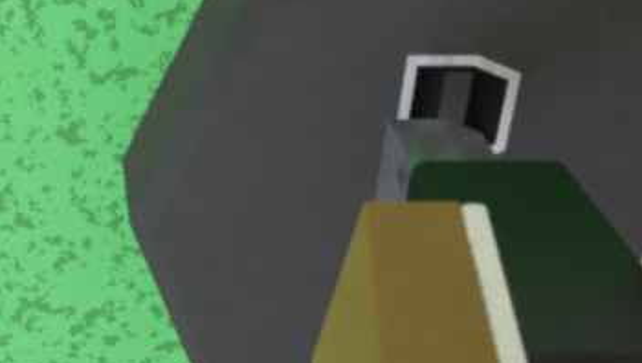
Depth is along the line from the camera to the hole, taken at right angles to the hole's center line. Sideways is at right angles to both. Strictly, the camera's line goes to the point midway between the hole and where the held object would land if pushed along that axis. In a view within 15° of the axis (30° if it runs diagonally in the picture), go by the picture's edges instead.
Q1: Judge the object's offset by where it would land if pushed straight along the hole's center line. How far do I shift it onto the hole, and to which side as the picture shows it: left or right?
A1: 3.9 mm to the right
